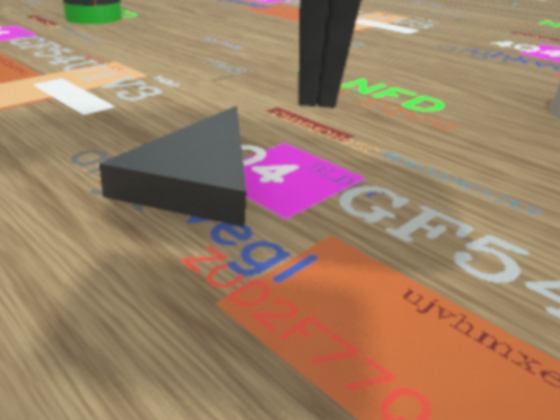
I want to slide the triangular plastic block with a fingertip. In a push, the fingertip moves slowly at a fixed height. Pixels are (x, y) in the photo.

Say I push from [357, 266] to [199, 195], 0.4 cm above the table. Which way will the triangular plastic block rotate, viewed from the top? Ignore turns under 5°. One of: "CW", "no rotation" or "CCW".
CW

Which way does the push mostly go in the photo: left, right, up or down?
left
